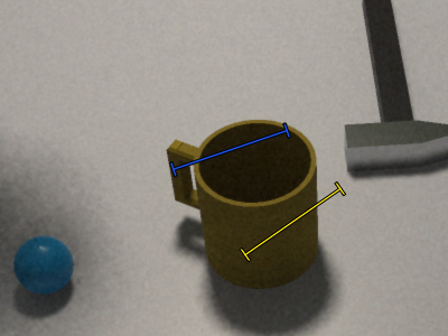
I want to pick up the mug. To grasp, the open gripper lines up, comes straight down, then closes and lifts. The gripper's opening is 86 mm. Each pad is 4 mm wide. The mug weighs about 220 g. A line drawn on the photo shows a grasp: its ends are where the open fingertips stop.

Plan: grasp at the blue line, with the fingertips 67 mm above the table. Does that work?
Yes.
